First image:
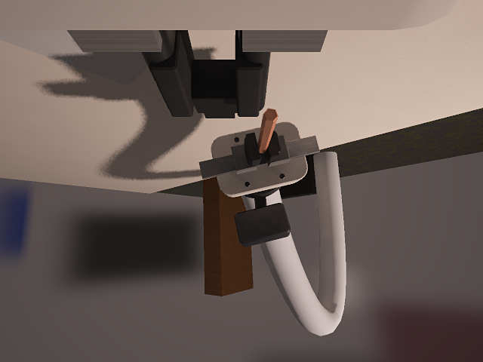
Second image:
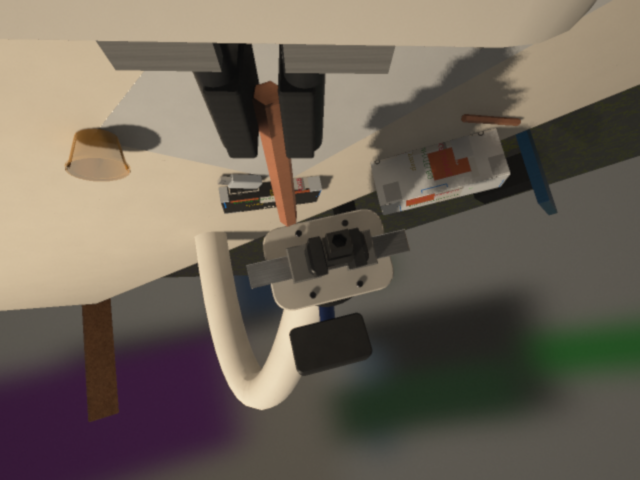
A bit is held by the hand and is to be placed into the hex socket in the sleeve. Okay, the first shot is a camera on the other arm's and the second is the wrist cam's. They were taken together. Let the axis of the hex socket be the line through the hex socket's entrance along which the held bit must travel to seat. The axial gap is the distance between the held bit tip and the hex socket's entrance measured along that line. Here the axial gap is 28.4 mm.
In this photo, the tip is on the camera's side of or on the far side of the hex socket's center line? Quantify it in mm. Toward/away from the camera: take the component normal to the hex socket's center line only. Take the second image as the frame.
0.1 mm to the far side
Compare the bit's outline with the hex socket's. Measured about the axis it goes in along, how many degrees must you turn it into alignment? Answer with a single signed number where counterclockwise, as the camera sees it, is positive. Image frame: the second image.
-10 degrees
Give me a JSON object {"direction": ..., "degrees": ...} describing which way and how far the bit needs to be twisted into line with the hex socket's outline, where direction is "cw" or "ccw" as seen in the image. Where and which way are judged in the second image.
{"direction": "cw", "degrees": 10}
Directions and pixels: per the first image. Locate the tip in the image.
[270, 114]
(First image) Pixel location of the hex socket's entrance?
[220, 106]
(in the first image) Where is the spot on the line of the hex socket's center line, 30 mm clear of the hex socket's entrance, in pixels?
[225, 127]
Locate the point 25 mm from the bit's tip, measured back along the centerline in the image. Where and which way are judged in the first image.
[267, 128]
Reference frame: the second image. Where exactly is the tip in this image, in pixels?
[288, 218]
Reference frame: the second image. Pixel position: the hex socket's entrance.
[339, 240]
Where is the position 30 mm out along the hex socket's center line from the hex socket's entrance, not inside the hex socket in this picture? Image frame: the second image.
[344, 219]
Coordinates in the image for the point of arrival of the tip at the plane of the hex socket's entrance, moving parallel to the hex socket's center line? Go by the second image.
[292, 239]
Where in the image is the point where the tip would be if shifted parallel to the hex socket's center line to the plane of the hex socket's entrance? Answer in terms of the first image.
[276, 91]
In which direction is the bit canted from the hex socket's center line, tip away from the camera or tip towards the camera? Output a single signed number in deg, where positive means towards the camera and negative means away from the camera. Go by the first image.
0
